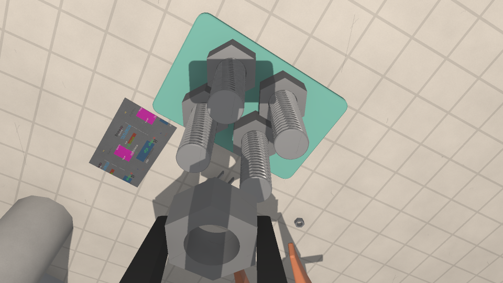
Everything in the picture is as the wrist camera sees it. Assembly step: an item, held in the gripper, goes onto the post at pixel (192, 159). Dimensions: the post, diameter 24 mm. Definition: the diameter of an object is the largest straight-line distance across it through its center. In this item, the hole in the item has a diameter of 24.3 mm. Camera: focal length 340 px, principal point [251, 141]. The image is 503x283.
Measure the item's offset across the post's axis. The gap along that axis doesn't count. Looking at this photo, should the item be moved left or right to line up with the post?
It should be moved left.
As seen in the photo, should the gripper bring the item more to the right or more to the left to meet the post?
It should bring it more to the left.
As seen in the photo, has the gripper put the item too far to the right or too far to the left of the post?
It has put it too far to the right.
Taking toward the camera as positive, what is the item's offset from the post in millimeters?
16 mm
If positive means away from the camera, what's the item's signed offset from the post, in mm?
-16 mm
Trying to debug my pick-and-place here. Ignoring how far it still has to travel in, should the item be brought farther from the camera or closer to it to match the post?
Farther
